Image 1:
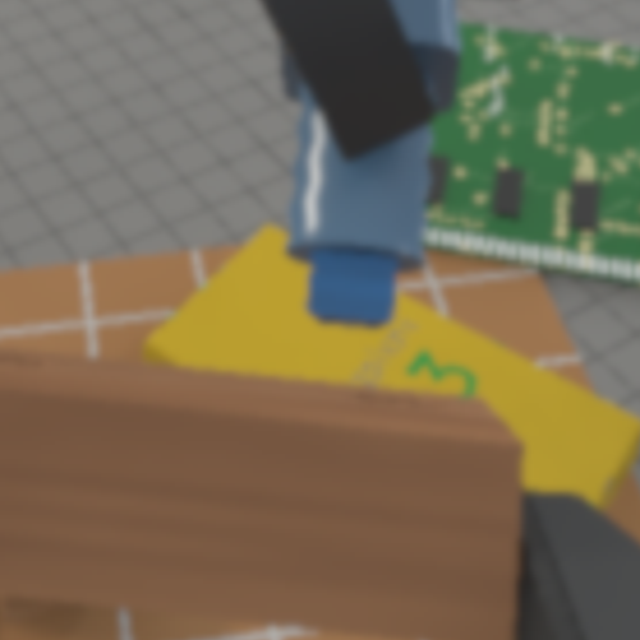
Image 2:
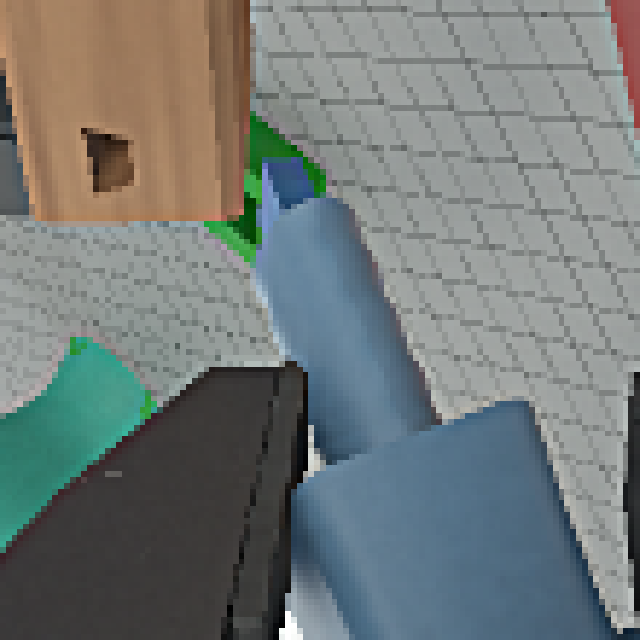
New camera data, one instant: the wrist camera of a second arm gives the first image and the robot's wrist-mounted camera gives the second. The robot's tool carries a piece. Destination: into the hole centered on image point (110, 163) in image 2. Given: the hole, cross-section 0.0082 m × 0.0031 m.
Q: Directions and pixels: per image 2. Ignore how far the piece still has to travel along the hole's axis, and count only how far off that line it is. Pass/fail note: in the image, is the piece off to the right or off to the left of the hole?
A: Off to the right
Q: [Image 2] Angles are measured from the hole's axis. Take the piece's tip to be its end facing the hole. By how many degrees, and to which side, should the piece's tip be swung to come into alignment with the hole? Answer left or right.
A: 21 degrees, right
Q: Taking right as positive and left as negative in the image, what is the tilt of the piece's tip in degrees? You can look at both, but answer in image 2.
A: -21°
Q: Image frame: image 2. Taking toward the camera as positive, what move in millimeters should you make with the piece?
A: -5 mm
